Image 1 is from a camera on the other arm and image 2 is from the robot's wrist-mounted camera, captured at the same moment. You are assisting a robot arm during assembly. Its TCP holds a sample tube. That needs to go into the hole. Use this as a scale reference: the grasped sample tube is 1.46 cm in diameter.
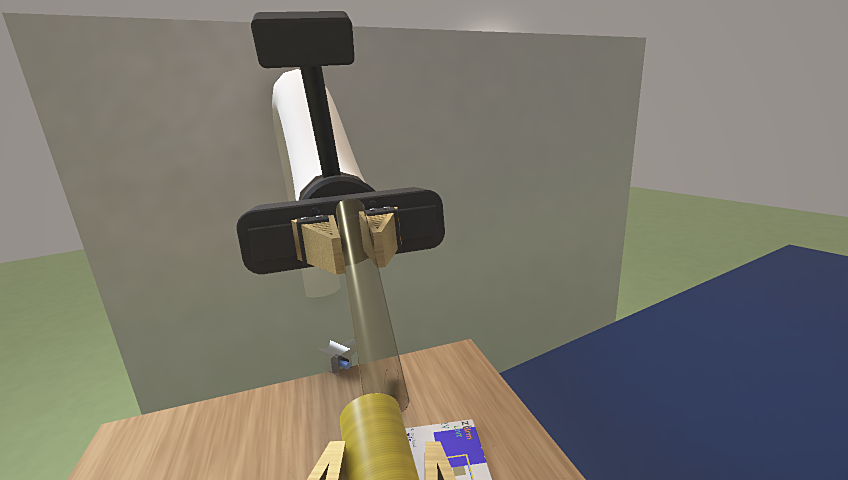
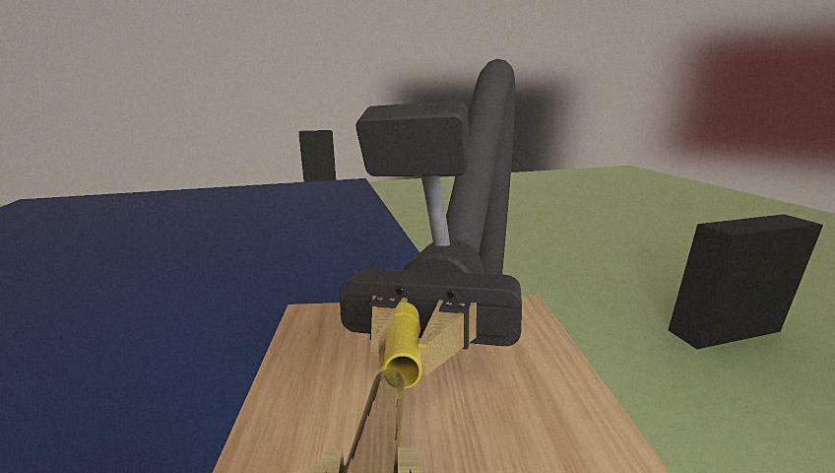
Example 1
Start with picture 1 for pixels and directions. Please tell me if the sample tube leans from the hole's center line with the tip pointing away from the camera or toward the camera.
away

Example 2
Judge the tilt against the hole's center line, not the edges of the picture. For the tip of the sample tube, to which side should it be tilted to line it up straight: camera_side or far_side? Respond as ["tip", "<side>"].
["tip", "camera_side"]
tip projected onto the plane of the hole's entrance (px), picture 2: [389, 380]
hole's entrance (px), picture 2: [402, 371]

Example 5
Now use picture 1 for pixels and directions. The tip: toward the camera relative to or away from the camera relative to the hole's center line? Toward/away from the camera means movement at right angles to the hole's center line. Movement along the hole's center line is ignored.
away
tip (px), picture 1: [388, 409]
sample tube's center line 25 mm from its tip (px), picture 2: [385, 404]
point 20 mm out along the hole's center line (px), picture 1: [360, 365]
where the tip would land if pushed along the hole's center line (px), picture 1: [390, 418]
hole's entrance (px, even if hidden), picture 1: [369, 413]
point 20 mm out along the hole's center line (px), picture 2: [402, 396]
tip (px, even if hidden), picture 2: [388, 384]
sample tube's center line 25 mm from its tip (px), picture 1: [375, 343]

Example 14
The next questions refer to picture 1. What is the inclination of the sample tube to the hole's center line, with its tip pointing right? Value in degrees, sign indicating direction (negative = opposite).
-2.6
